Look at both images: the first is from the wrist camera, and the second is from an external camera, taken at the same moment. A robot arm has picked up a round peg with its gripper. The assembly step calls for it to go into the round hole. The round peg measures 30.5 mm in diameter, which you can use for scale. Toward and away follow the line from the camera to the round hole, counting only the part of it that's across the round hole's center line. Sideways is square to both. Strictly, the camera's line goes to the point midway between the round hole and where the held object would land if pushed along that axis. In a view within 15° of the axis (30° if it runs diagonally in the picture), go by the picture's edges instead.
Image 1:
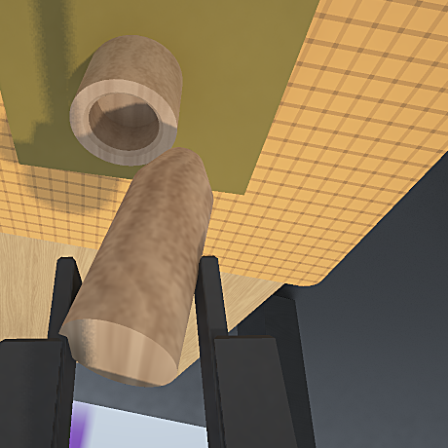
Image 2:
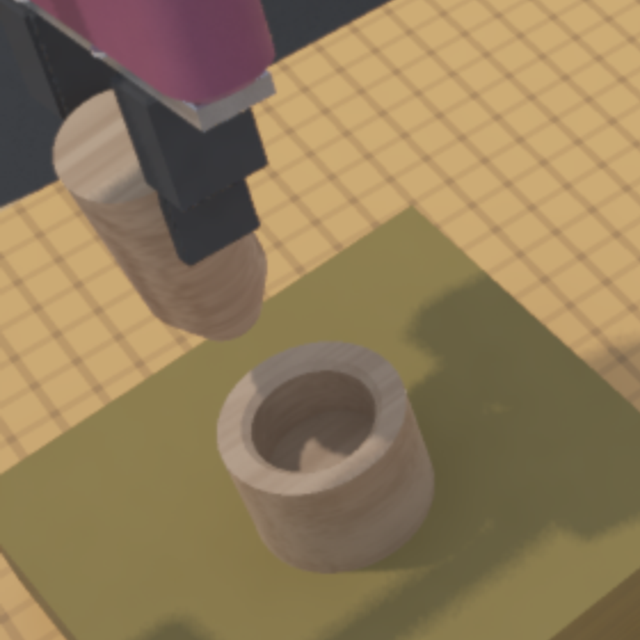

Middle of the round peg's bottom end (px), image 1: (181,166)
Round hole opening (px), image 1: (122,126)
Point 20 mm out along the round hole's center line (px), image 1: (114,158)
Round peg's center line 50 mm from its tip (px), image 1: (148,263)
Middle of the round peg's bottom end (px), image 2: (225,309)
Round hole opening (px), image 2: (311,415)
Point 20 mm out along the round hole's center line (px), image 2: (292,369)
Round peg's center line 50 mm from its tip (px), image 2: (165,210)
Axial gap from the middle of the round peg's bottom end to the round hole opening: 21.1 mm
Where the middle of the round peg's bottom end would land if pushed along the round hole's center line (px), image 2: (248,359)
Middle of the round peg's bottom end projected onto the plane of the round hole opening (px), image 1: (184,132)

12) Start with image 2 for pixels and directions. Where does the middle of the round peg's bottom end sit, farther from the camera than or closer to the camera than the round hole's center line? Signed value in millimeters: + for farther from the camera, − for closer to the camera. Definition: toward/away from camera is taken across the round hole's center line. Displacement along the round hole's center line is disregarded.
+25.7

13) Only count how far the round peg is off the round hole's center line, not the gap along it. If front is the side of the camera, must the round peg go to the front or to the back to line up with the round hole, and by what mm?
To the front, 25.7 mm.

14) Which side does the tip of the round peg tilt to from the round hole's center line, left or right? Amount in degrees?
Right, 4°

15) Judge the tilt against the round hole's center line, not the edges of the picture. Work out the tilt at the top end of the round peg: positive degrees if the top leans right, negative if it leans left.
-4°

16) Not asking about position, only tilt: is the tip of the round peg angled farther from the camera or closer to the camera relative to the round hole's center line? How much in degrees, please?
Farther, 10°

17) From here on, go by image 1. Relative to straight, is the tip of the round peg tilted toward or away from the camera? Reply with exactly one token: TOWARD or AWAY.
AWAY

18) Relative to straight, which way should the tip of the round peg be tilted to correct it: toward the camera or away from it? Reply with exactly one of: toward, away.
toward
